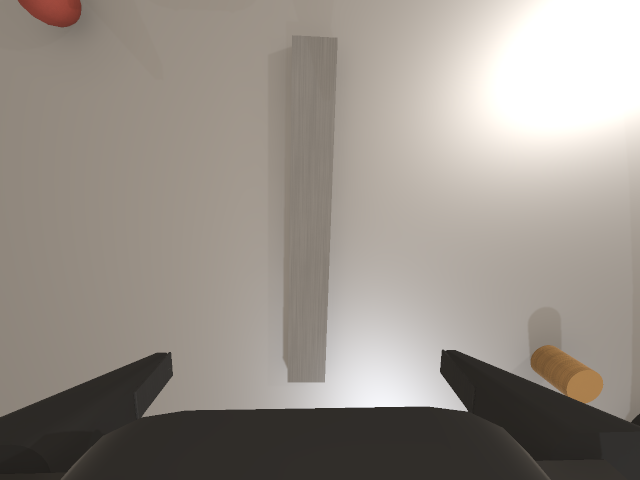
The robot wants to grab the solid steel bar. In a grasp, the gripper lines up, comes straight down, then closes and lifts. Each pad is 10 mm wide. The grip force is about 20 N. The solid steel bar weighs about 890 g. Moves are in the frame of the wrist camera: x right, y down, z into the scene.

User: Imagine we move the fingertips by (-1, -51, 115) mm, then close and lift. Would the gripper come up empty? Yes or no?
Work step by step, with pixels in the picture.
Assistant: Open fingertips: (248, 233) and (376, 233)
Their height above the table: 7 mm
Way in: clear.
The fingers overlap it by 7 mm from their tips.
Width at the pads: 31 mm
Once gripped, the pads press on it head-on.
Weight: about 890 g
Center of mass: (310, 225), 6 mm horizontally from the middle of where it's gripped
The pads can hold that.
Answer: No

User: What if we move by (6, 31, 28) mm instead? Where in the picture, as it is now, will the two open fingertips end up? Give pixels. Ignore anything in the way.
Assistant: (216, 401) and (426, 398)

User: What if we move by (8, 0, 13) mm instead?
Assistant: (209, 349) and (447, 347)
